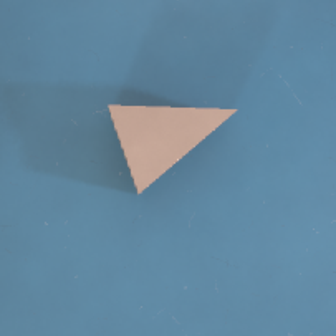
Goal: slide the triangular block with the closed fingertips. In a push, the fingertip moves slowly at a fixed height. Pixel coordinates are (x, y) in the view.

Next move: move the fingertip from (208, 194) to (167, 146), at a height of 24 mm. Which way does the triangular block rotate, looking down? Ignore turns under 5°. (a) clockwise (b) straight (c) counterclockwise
b
